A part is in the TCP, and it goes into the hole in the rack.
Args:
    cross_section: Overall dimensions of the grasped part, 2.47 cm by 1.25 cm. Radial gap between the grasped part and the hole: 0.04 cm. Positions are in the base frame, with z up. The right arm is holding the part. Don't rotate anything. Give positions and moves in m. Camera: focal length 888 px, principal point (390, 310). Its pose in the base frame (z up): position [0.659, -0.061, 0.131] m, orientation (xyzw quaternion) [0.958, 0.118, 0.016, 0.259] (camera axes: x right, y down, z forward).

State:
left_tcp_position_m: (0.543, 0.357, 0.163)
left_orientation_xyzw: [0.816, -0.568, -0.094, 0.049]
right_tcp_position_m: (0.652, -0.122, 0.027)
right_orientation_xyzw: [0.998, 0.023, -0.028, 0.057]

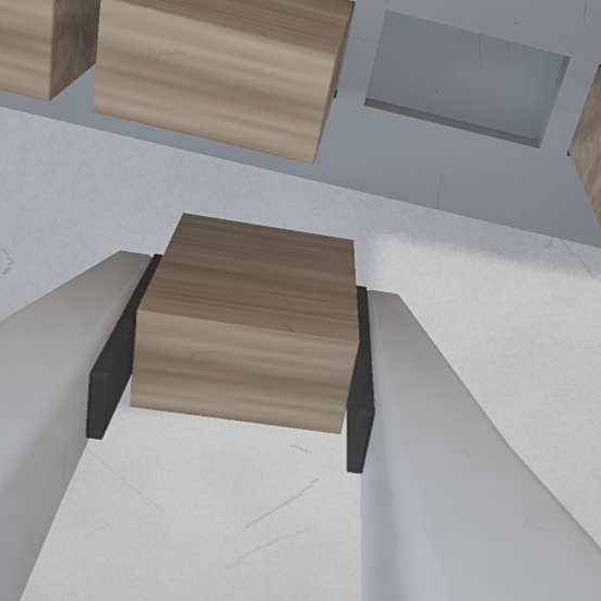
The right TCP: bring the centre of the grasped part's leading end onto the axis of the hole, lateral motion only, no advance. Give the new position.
(0.674, -0.090, 0.027)
